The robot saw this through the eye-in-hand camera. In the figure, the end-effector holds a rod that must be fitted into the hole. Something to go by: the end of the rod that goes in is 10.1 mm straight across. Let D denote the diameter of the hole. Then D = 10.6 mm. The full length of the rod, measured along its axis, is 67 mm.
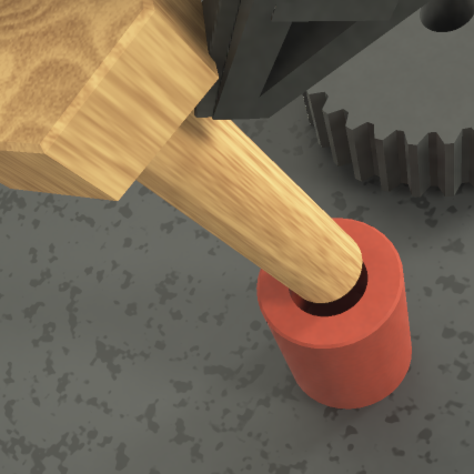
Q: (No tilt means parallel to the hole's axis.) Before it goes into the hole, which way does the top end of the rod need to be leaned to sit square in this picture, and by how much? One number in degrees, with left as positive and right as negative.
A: -14°
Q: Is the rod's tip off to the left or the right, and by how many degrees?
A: The right, 14°
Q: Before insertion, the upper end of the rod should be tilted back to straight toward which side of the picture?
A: Right
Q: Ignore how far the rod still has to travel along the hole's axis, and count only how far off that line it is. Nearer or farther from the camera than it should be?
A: farther
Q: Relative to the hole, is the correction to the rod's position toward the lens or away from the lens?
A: Toward the lens
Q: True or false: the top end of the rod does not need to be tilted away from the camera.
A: False
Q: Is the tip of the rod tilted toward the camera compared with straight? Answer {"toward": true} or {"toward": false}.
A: {"toward": false}
